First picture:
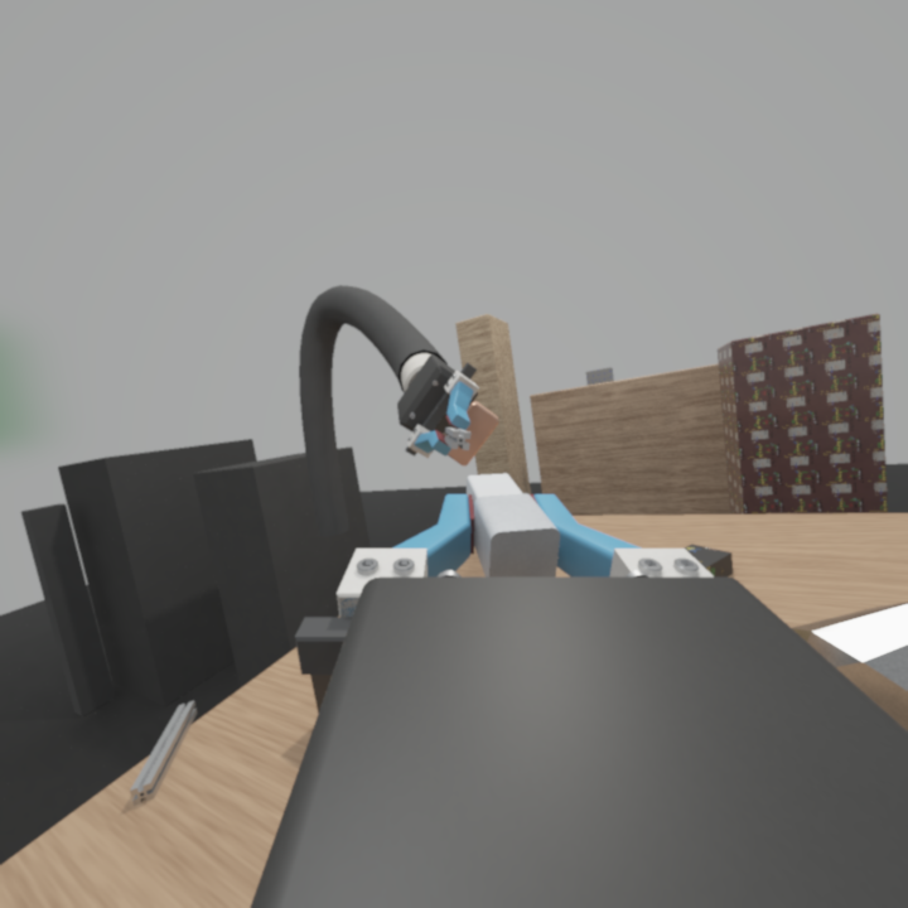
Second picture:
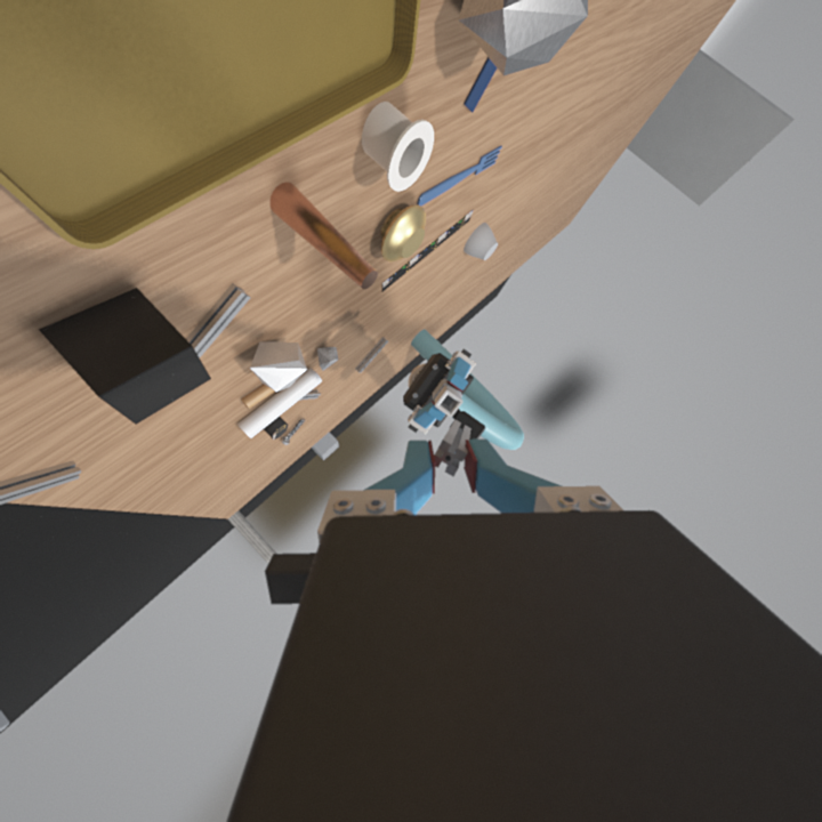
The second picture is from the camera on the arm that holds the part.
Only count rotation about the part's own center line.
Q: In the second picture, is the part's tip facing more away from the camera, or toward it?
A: Away
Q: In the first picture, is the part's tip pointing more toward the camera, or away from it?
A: Toward
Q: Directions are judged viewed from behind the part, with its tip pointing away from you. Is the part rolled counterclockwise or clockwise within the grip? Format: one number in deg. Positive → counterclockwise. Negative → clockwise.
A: -29
